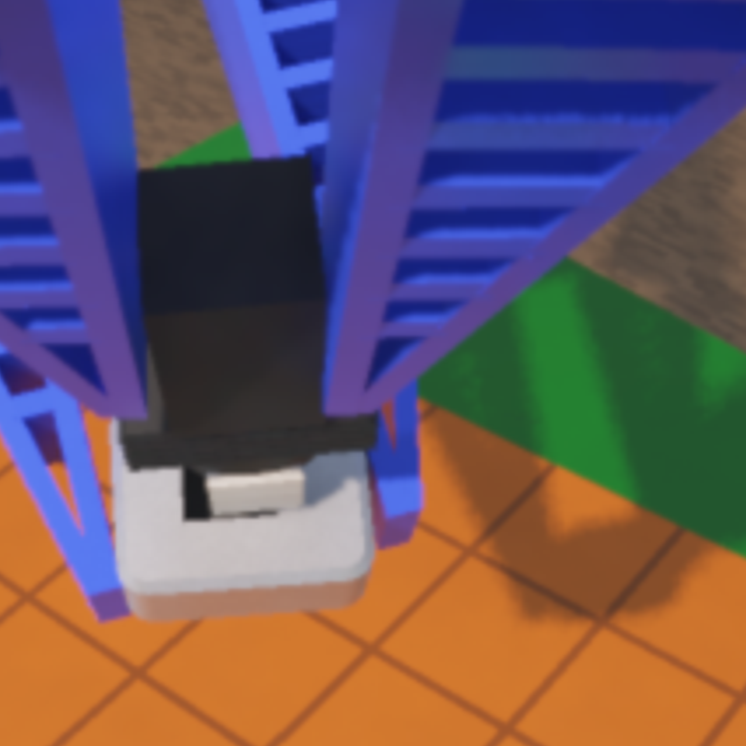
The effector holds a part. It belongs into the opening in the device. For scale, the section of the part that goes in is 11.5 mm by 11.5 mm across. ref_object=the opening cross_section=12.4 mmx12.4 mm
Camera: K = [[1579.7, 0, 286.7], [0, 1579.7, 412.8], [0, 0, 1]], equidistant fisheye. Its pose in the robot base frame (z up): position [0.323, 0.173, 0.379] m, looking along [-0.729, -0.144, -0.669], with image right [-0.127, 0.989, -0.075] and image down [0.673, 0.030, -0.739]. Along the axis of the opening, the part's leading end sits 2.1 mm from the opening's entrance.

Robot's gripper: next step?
Swing the part's back end 2° to the right, pivoting on its leading end. Shift the part 3.5 mm to the left. Then slide it straight in.

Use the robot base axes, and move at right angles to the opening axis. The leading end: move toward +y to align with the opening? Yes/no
no

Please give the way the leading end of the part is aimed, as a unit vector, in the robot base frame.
[-0.44, -0.10, -0.89]

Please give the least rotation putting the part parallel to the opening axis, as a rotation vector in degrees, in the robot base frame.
[-2, 0, 1]

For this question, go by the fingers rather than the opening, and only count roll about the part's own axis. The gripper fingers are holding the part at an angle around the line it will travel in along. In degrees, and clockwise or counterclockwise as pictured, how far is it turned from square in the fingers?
4 degrees, counterclockwise
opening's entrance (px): (227, 474)
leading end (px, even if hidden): (254, 469)
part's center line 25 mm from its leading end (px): (246, 397)
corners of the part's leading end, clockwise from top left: (209, 434), (292, 426), (300, 505), (216, 513)
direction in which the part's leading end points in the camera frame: [0.02, 0.36, 0.93]
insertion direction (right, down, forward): [-0.02, 0.37, 0.93]
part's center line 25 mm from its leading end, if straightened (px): (254, 397)
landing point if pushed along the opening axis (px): (254, 475)
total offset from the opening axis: 3.5 mm
